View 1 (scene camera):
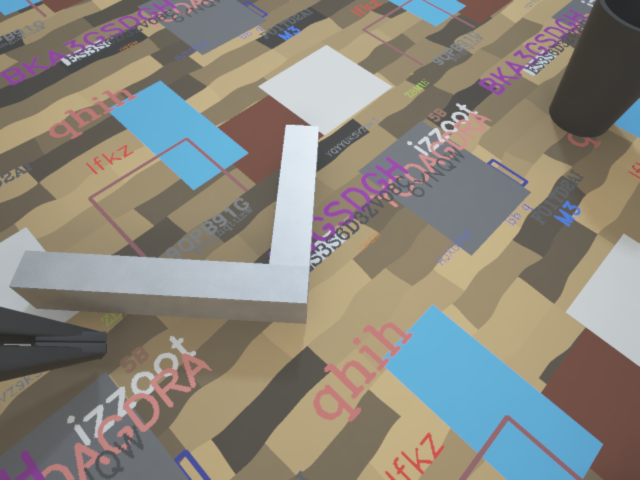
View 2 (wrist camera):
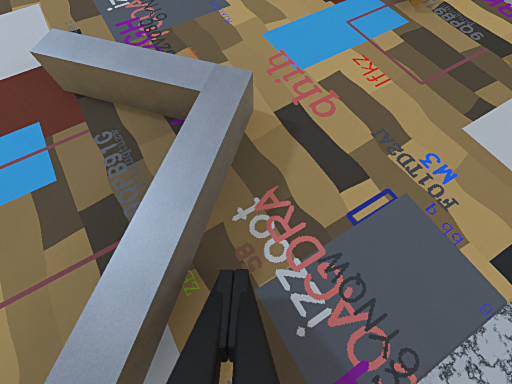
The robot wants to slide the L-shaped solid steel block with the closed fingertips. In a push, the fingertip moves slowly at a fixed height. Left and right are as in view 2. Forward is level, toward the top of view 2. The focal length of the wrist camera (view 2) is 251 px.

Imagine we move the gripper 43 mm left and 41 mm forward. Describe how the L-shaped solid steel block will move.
It slides, and turns clockwise by about 10° (seen from above).

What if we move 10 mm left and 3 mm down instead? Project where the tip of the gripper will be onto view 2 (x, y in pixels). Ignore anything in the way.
(213, 276)
